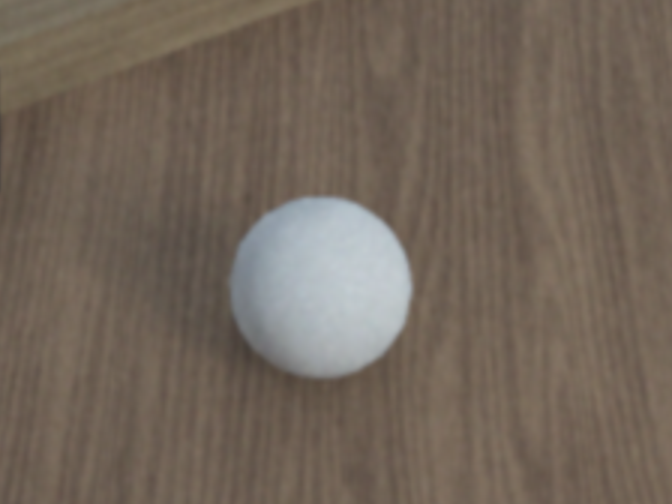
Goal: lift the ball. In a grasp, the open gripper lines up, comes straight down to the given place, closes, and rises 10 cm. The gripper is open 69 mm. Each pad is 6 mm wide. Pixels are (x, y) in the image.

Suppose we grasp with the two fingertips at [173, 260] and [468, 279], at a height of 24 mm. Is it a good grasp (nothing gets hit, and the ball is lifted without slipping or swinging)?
Yes.
